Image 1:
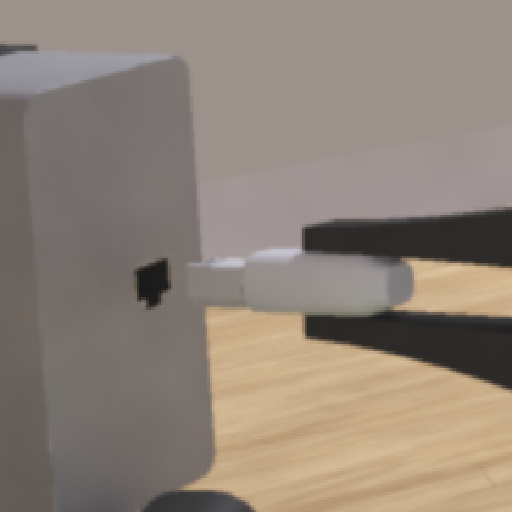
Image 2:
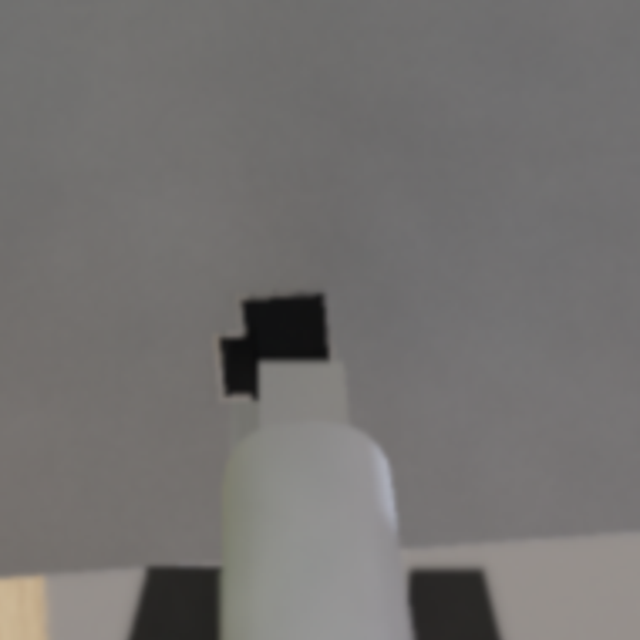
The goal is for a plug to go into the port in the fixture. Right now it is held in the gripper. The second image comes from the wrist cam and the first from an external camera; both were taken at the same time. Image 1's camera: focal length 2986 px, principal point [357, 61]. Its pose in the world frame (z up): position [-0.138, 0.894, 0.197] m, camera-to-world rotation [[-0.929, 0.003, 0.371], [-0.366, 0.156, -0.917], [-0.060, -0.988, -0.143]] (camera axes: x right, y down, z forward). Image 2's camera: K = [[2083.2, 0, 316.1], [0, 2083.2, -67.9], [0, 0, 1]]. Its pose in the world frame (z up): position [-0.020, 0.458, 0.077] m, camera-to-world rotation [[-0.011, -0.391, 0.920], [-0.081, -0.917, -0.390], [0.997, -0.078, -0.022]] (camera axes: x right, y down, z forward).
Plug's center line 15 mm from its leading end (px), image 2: [306, 524]
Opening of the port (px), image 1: [152, 279]
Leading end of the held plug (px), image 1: [201, 278]
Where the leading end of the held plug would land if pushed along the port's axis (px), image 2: [302, 360]
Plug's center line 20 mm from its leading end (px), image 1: [284, 280]
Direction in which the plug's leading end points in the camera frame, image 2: [-0.03, -0.23, 0.97]
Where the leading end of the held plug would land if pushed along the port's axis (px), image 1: [152, 274]
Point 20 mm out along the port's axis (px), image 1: [233, 286]
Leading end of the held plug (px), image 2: [300, 428]

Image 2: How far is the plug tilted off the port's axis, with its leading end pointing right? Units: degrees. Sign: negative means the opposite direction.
-2
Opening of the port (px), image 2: [288, 362]

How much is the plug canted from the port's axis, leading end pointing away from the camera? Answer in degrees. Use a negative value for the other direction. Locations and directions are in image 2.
0
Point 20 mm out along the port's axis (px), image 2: [284, 477]
